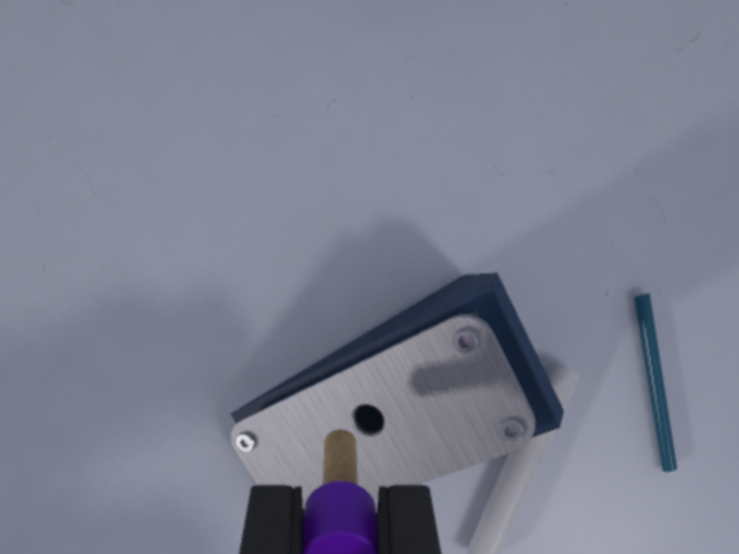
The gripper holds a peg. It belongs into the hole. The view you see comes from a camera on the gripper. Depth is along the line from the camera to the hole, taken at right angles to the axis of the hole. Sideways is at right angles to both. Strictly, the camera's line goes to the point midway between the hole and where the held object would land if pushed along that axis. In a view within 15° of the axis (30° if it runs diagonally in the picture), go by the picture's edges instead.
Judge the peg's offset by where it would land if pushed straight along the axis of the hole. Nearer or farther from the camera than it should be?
nearer

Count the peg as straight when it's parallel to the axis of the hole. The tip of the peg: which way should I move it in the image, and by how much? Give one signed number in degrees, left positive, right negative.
-20°

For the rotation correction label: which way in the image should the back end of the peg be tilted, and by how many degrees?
Left, 20°
